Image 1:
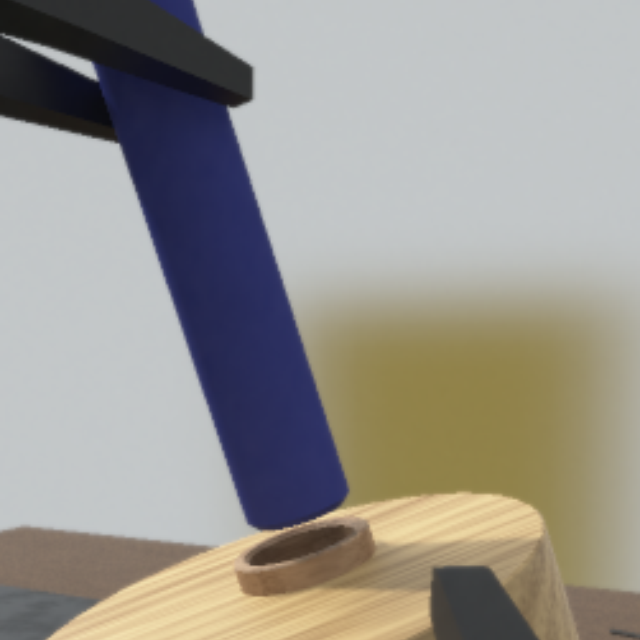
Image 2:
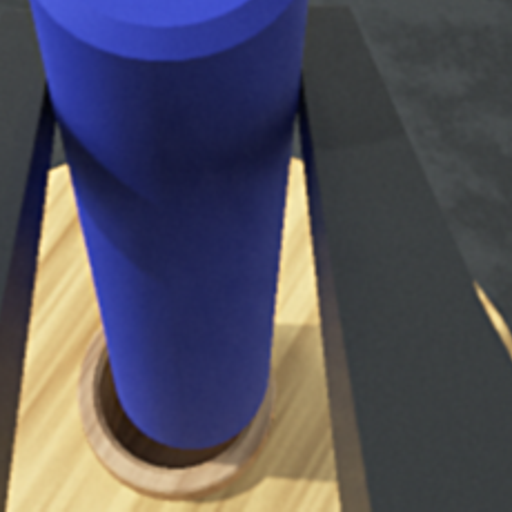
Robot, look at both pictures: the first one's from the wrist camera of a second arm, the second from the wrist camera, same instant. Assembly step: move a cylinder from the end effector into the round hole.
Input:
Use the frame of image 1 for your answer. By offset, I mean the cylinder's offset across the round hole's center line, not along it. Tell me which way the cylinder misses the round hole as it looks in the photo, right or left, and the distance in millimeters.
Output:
Right, 1.9 millimeters

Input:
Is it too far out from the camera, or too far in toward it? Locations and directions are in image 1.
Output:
Too far in toward the camera, 1.5 mm.

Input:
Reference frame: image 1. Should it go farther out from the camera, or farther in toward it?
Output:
Farther out from the camera, 1.5 mm.

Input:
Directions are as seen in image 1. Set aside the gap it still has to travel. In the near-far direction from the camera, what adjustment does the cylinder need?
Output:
Move it farther from the camera.
